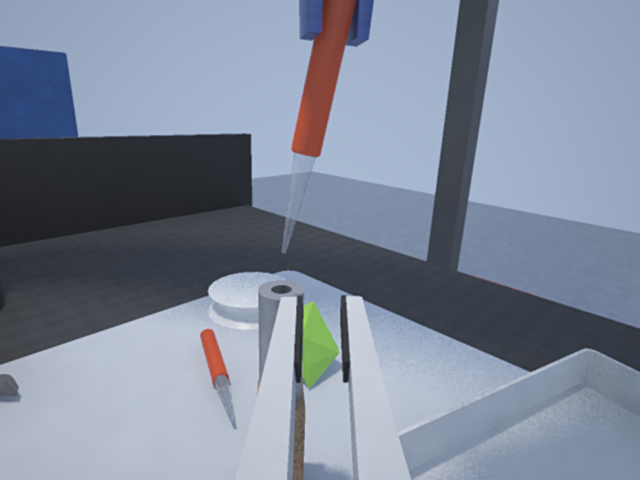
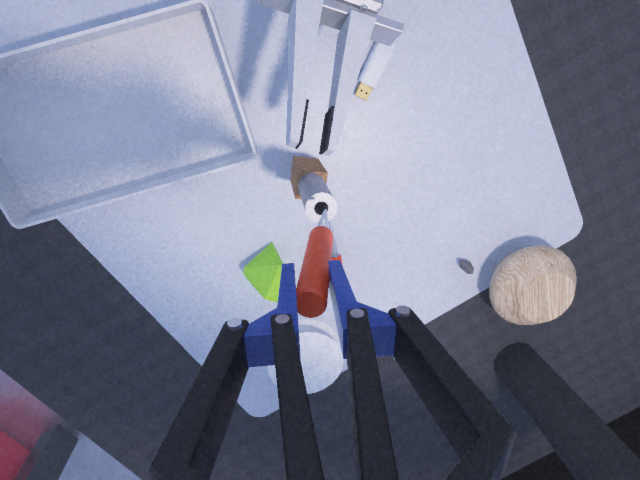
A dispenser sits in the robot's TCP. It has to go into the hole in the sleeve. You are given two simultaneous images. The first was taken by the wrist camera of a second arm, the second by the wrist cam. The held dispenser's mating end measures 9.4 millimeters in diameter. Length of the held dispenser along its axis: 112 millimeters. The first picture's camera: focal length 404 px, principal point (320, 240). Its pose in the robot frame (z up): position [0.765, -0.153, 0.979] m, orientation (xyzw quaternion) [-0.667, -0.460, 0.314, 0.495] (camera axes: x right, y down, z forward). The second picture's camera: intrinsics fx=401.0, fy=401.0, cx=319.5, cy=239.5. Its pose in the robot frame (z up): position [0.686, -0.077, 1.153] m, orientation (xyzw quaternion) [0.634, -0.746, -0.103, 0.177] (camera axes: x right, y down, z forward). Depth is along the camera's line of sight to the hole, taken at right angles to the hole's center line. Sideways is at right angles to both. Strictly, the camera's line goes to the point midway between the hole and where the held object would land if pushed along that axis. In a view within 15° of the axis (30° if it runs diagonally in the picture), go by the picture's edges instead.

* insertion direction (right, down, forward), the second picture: [-0.13, -0.38, 0.92]
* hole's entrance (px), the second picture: (321, 208)
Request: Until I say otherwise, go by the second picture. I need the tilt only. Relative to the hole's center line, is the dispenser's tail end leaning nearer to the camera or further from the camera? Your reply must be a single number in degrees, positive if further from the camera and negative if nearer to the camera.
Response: -5
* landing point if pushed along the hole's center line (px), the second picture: (321, 201)
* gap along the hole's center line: 20 mm
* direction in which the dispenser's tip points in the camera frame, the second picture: [0.06, -0.38, 0.92]
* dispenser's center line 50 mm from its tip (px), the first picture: (308, 139)
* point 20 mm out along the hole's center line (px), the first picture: (281, 249)
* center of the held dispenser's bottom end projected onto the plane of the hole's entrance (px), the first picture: (283, 293)
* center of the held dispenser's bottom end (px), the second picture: (325, 210)
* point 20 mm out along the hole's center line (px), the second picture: (325, 218)
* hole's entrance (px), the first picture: (281, 289)
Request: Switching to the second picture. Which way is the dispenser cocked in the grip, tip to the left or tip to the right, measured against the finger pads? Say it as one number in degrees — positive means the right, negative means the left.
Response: 9
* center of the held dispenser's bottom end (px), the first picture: (283, 252)
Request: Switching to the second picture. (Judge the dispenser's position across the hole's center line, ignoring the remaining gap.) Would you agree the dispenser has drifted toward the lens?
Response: Yes
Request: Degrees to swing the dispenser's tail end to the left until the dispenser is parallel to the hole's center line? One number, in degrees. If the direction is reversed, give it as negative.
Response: -10
